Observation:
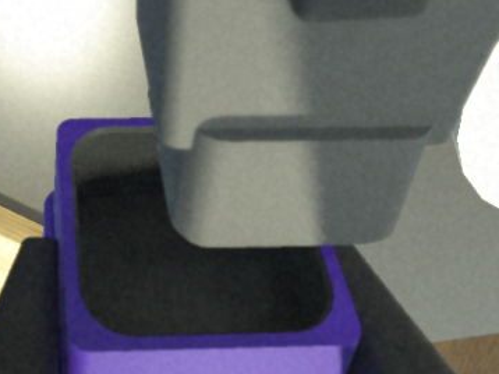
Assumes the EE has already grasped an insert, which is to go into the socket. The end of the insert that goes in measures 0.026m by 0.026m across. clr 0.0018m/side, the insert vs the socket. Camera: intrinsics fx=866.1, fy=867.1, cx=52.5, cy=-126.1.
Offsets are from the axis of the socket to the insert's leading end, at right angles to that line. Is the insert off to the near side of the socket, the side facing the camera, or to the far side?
far
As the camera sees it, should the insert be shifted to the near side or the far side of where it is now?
the near side
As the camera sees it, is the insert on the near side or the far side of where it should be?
the far side
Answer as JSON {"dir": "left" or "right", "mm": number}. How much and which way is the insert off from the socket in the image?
{"dir": "right", "mm": 6.7}
